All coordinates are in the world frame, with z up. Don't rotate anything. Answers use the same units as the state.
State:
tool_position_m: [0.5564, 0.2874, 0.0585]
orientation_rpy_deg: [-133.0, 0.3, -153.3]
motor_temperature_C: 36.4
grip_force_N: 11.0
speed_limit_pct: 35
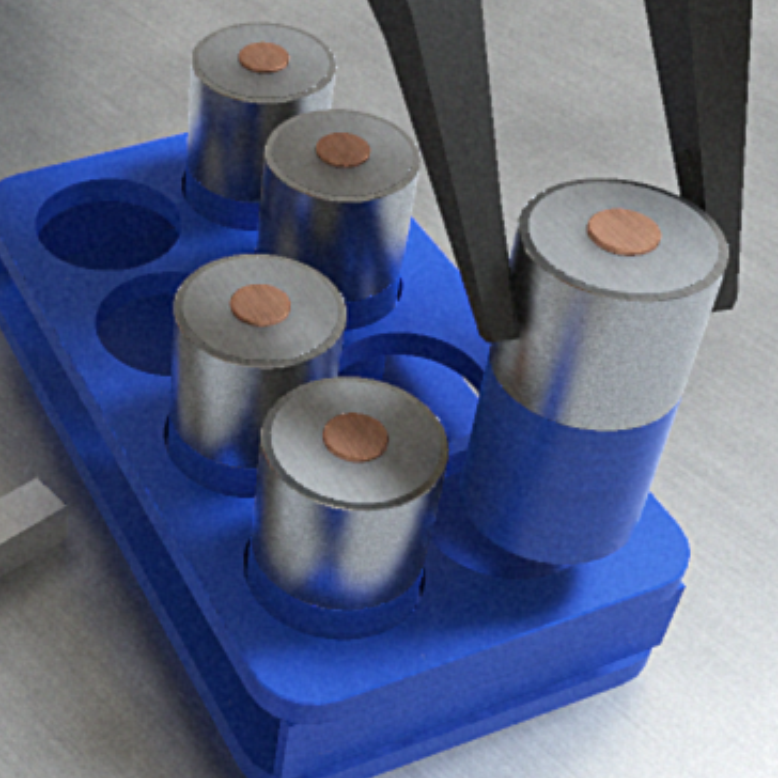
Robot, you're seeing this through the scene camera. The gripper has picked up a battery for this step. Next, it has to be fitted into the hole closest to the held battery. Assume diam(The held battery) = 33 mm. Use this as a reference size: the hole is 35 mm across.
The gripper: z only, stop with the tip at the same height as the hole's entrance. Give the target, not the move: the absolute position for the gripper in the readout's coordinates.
[0.5564, 0.2874, 0.0440]
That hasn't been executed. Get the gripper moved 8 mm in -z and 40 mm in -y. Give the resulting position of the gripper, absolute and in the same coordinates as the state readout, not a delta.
[0.5564, 0.2474, 0.0505]
